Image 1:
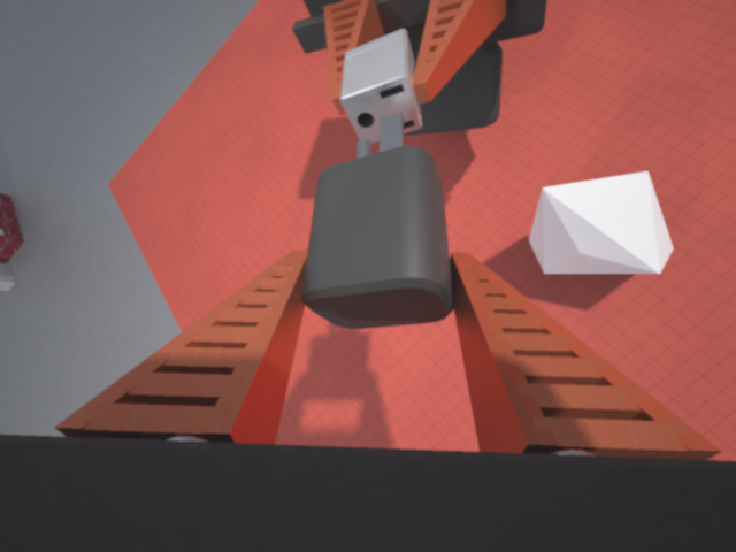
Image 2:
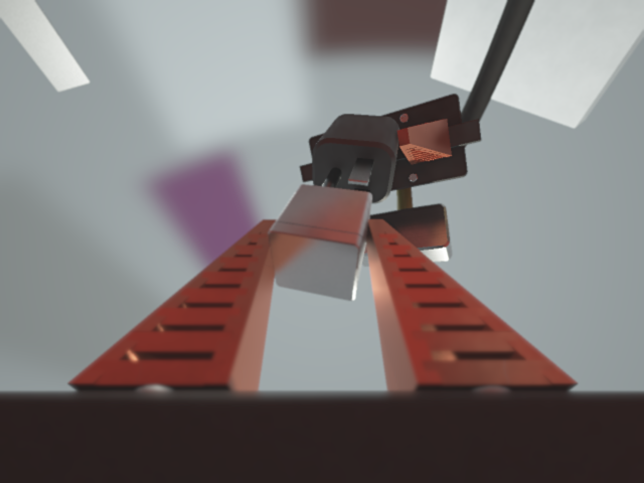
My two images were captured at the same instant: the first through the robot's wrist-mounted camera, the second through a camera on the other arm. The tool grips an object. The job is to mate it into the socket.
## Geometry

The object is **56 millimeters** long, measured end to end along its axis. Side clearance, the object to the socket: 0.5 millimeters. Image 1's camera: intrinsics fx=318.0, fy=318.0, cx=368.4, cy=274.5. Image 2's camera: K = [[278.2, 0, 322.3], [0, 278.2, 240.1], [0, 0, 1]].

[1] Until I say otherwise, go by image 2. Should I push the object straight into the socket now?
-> Yes. It's lined up and straight, so guide it straight in.
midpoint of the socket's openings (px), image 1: (382, 114)
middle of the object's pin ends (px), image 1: (382, 138)
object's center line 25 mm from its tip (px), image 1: (380, 203)
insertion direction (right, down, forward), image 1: [0.03, -0.90, 0.43]
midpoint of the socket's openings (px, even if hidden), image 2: (334, 215)
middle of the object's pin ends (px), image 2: (341, 198)
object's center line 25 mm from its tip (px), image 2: (353, 167)
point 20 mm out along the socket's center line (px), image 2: (346, 185)
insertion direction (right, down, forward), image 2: [-0.25, 0.61, -0.75]
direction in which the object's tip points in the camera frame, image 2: [-0.25, 0.61, -0.75]
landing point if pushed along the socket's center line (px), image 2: (334, 215)
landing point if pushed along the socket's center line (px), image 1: (382, 114)
